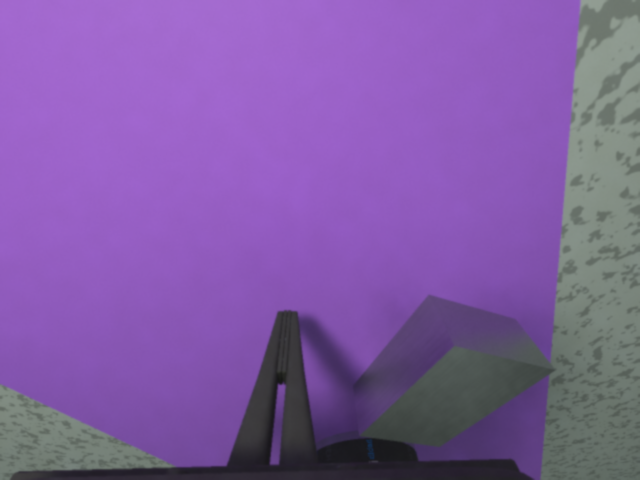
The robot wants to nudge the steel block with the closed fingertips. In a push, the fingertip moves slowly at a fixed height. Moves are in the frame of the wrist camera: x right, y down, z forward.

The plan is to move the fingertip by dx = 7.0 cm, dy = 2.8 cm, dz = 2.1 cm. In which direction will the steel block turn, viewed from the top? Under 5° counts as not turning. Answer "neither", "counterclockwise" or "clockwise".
clockwise

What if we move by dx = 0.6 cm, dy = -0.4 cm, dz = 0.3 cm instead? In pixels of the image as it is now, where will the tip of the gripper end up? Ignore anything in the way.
[303, 304]

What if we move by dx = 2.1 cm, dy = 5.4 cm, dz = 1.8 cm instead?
[337, 417]
